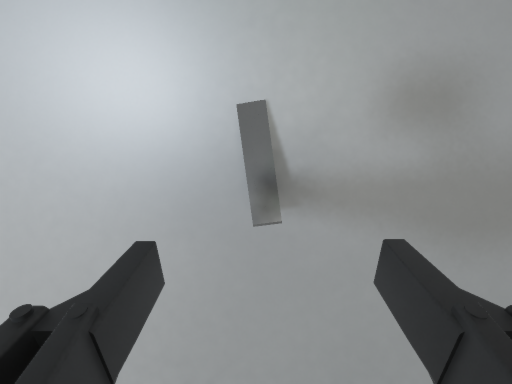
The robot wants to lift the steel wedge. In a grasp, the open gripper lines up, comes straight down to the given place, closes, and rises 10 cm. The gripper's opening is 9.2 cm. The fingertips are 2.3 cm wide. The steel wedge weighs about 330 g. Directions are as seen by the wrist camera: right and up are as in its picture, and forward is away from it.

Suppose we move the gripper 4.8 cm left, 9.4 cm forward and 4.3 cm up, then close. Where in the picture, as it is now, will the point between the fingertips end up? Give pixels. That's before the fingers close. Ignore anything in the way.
[203, 176]

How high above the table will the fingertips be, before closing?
1.6 cm

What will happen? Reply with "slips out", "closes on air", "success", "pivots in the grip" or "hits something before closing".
hits something before closing
